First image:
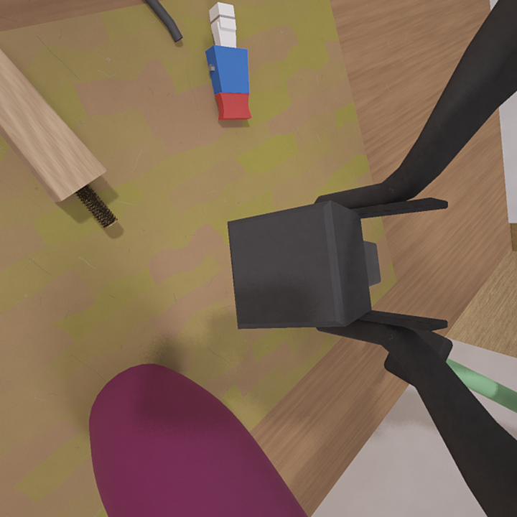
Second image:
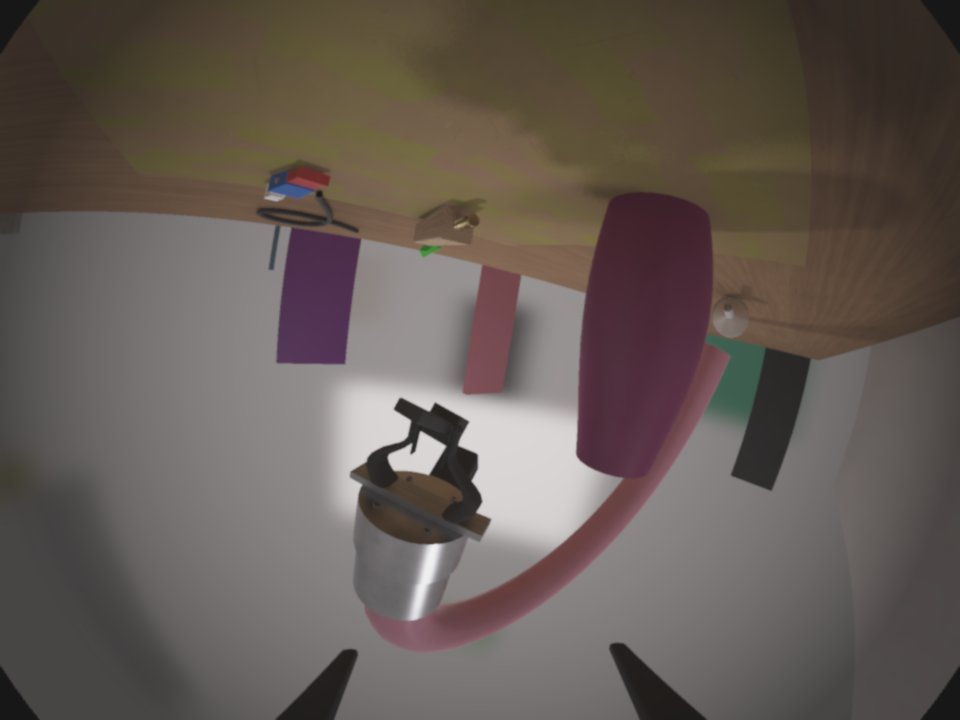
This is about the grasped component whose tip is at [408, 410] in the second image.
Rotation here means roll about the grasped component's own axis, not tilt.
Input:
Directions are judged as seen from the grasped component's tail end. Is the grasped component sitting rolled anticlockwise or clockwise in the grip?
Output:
anticlockwise

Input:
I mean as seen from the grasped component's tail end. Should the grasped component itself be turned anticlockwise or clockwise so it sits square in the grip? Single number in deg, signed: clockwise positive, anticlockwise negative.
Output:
7

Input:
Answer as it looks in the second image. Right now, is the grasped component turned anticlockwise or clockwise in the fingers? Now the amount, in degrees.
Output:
clockwise, 7°
